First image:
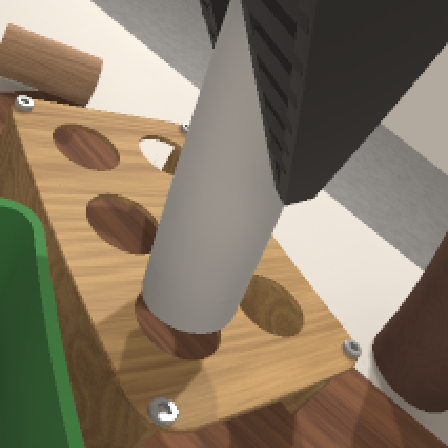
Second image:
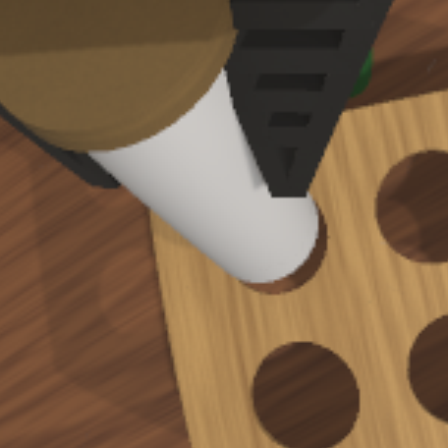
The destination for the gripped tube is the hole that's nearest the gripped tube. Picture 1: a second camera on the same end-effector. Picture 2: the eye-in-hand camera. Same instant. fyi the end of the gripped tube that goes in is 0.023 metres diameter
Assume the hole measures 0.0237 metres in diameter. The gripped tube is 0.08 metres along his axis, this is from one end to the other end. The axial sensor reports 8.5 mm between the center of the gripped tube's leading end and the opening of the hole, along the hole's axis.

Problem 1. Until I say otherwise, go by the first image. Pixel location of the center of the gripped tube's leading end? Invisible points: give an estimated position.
[188, 298]
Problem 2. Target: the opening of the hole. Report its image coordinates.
[179, 320]
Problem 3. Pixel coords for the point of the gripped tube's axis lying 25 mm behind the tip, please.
[218, 217]
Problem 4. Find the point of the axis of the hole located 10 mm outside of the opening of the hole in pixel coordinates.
[197, 295]
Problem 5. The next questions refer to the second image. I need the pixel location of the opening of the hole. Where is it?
[272, 237]
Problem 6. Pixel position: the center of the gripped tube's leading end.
[261, 226]
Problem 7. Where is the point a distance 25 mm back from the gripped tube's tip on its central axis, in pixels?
[229, 185]
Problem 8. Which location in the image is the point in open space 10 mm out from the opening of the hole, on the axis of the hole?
[258, 234]
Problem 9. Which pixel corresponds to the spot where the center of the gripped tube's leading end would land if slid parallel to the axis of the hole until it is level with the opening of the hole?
[273, 229]
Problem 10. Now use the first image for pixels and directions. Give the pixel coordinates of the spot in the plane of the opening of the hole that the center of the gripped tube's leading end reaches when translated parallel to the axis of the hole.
[173, 319]
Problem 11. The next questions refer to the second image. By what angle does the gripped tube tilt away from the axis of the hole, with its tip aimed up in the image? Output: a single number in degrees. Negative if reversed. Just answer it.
-12
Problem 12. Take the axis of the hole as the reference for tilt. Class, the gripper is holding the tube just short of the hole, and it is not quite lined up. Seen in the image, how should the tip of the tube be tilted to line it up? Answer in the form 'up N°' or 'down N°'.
up 12°
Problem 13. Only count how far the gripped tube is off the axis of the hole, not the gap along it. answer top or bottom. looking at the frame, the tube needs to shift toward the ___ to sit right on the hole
bottom
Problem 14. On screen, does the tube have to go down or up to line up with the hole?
Down
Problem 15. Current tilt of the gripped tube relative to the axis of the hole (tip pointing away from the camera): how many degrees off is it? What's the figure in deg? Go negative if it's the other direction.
1
